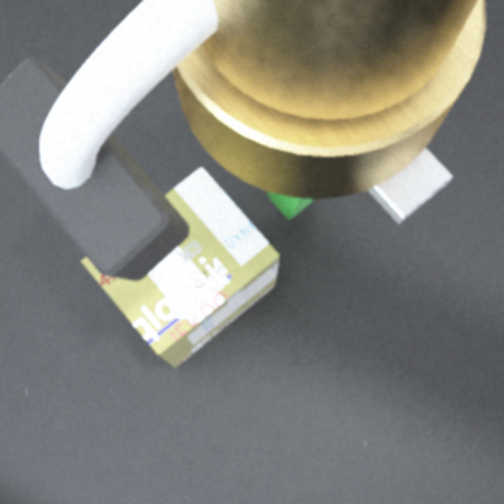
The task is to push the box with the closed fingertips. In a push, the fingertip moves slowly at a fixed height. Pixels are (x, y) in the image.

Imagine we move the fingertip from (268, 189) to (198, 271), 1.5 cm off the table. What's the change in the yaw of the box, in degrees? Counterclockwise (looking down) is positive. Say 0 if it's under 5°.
0
